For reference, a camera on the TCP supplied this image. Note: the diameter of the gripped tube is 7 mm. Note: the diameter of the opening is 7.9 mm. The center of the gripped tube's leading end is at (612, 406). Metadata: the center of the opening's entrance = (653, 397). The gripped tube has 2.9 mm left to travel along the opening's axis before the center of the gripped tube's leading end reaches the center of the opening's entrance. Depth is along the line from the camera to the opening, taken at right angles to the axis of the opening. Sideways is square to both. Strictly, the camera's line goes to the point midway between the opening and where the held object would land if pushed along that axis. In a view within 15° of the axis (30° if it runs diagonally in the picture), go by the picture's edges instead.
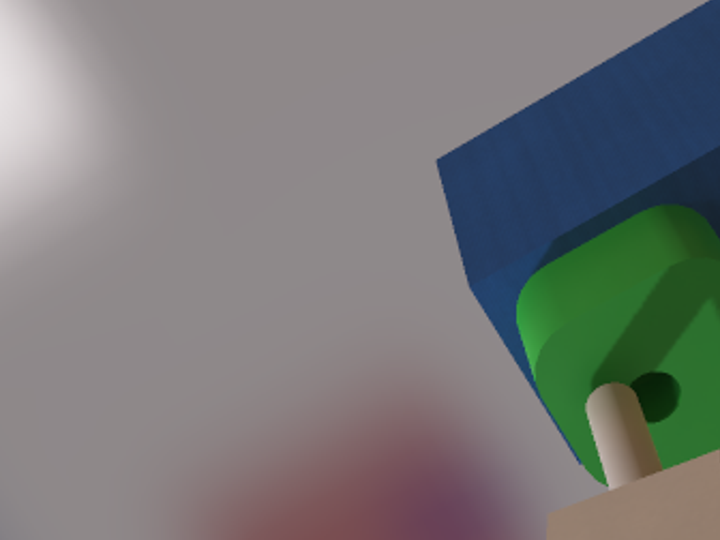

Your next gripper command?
Shift the gripped tube 5.5 mm to the right and 3.2 mm away from the viewer. Then slide it straight in.
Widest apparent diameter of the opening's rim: 59 px
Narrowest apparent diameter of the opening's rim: 50 px
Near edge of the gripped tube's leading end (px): (603, 385)
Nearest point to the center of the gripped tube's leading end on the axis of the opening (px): (657, 408)
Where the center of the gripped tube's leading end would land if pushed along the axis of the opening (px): (607, 395)
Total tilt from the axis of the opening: 2°
